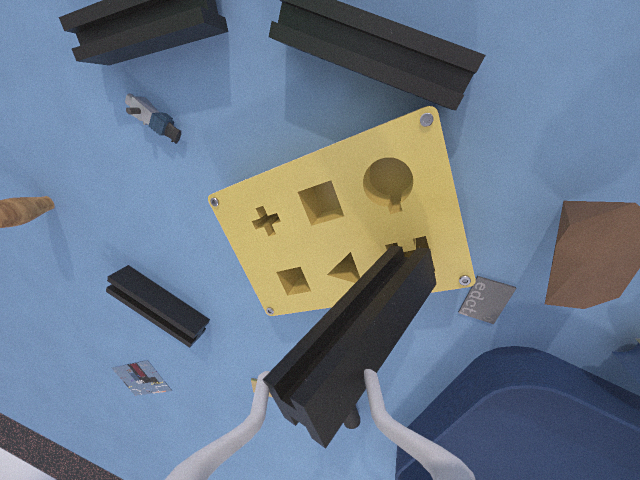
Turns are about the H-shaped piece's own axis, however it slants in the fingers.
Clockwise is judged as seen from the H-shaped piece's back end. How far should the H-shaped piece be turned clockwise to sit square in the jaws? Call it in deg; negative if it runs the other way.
23
